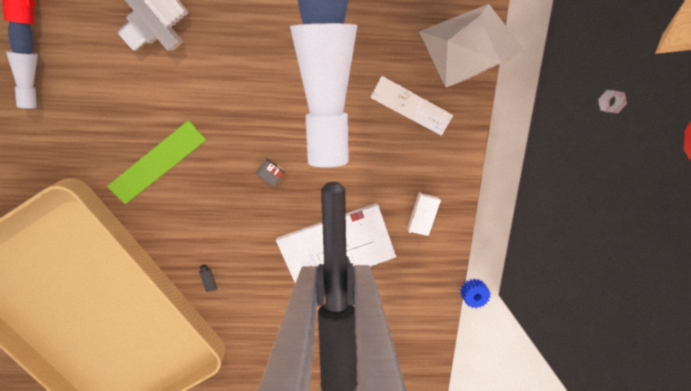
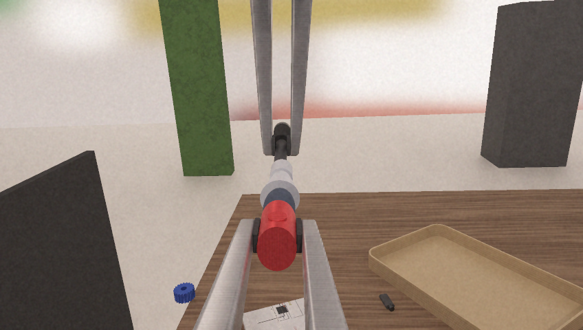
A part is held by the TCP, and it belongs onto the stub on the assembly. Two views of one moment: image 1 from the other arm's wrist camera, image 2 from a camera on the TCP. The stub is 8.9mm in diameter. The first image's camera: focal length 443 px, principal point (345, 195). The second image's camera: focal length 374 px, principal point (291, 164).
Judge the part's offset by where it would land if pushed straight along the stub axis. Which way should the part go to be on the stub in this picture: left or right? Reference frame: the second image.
left

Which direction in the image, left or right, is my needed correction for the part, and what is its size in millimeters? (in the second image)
Left, 1.3 mm

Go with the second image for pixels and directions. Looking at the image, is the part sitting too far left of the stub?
No

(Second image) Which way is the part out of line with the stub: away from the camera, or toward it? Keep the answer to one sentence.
It is out of line toward the camera.

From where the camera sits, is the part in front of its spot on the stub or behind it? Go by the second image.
in front

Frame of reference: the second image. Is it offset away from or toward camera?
Toward
